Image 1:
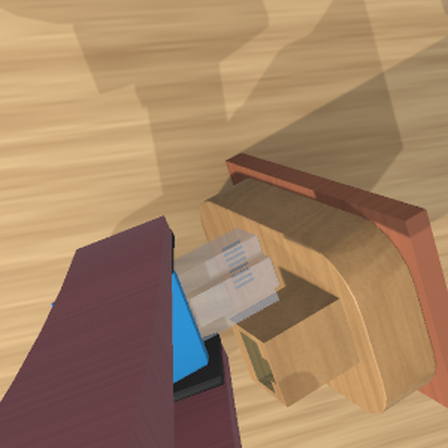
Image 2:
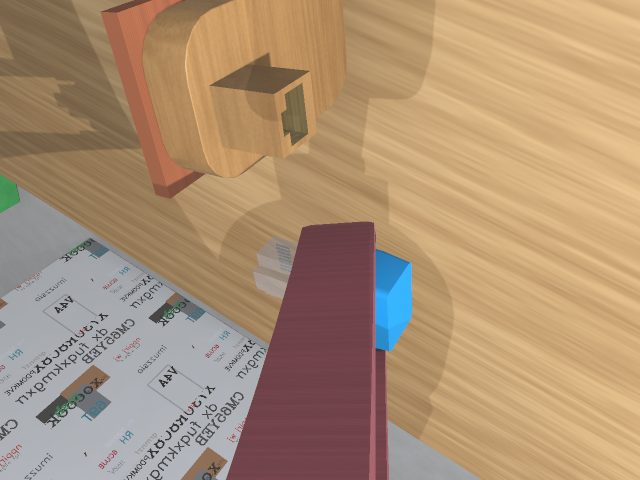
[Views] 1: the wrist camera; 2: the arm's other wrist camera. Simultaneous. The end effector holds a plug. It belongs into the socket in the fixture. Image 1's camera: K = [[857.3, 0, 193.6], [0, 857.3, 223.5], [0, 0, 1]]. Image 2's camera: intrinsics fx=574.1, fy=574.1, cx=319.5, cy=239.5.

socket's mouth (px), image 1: (257, 362)
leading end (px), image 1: (259, 262)
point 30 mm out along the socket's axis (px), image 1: (120, 444)
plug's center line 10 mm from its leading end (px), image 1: (205, 291)
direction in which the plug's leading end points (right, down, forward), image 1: [0.85, -0.43, 0.30]
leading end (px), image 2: (268, 264)
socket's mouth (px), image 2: (297, 114)
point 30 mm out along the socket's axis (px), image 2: (426, 134)
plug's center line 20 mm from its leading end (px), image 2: (346, 290)
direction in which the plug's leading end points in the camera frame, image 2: [-0.86, -0.25, 0.45]
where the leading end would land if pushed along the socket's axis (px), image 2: (267, 264)
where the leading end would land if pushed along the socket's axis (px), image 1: (260, 262)

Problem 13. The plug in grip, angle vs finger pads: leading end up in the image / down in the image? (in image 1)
down

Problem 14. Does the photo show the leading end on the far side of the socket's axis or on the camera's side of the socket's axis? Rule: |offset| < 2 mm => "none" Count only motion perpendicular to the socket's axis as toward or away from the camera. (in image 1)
camera's side

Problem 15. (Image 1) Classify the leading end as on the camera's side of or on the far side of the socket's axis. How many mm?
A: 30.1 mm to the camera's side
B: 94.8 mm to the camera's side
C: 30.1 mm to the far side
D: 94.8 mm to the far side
A

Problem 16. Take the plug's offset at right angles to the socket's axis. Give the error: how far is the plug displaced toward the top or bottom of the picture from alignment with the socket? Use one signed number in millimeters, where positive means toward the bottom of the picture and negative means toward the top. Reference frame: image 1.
-14.7 mm

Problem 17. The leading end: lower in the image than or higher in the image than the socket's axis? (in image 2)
lower

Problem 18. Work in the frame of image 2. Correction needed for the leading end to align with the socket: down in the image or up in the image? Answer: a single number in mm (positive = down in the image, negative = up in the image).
-33.5
